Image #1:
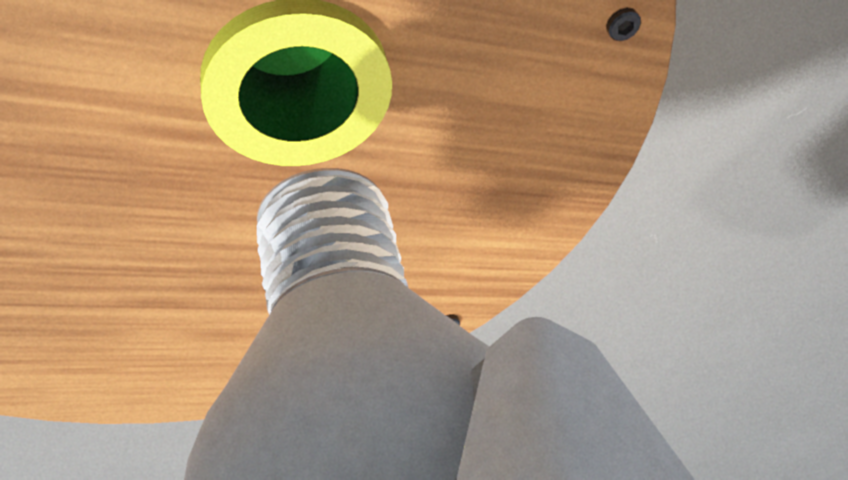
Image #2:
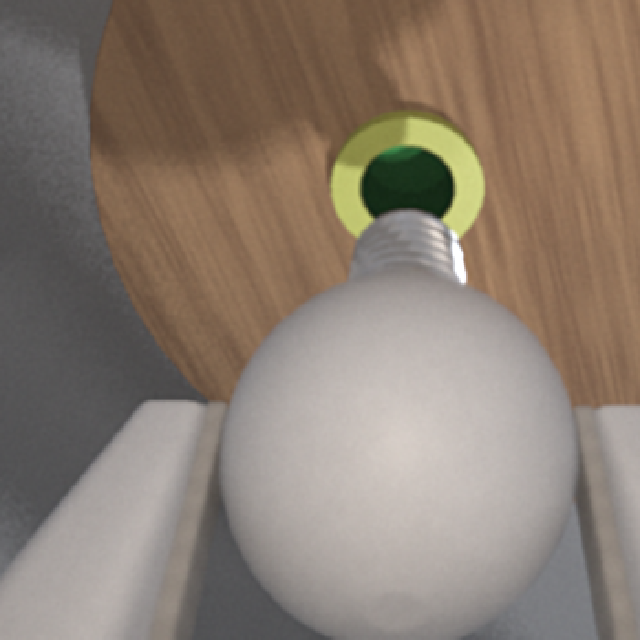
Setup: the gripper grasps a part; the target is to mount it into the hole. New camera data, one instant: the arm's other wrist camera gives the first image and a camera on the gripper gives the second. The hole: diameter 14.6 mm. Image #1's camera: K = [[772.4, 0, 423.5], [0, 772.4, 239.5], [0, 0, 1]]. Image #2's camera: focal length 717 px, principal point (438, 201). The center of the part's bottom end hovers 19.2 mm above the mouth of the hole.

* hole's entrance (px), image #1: (299, 96)
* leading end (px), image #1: (321, 212)
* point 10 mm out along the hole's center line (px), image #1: (310, 152)
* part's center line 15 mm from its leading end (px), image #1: (344, 327)
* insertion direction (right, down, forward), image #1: [-0.22, -0.75, 0.63]
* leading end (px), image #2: (407, 256)
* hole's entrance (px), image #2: (407, 190)
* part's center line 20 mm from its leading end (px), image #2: (404, 359)
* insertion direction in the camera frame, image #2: [-0.03, -0.45, 0.89]
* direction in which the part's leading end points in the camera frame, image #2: [-0.02, -0.45, 0.89]
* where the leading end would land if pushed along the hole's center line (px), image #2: (408, 189)
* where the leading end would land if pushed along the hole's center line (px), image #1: (299, 97)
